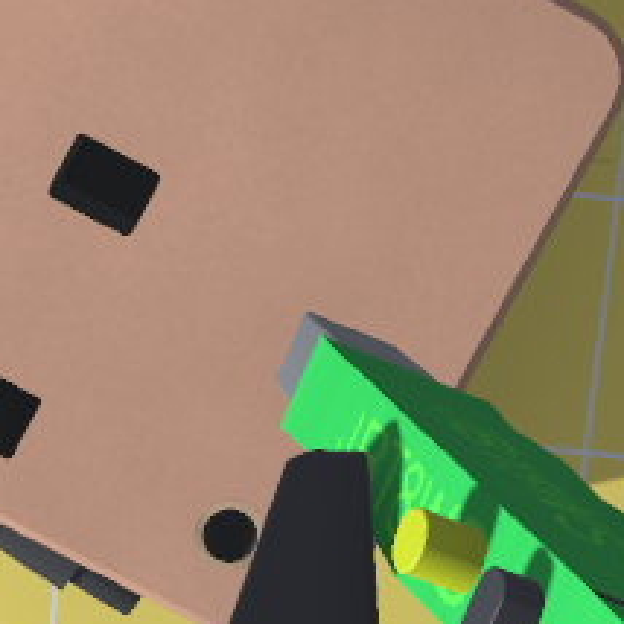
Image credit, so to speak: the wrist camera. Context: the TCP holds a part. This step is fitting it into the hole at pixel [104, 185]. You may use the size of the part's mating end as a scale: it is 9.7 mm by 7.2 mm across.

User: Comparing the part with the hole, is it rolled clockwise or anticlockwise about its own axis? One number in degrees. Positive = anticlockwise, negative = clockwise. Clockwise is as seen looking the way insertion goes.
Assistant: 4.2

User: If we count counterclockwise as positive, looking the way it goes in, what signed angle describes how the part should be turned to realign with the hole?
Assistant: -4.2°

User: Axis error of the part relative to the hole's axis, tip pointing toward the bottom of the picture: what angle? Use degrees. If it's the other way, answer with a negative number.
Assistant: -2.9

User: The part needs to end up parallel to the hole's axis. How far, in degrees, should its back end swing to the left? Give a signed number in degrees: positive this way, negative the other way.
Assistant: 11.7

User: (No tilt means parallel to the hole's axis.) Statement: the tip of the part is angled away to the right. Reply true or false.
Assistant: false

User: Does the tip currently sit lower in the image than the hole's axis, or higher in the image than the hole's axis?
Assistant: Lower

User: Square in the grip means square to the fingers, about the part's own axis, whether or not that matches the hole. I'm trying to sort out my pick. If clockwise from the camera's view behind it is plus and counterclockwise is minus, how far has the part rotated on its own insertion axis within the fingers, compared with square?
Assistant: 23.9°

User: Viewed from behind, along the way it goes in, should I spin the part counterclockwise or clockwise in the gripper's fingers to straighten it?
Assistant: counterclockwise
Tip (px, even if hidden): (335, 363)
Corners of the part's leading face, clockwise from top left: (306, 311), (394, 347), (363, 415), (275, 380)
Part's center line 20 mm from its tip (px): (409, 436)
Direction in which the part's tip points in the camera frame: [-0.21, -0.13, 0.97]

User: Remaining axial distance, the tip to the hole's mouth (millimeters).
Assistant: Unclear from nearly end-on: about 20 to 36 mm. A side view would settle it.
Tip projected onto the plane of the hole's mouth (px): (315, 308)
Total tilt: 12.1°
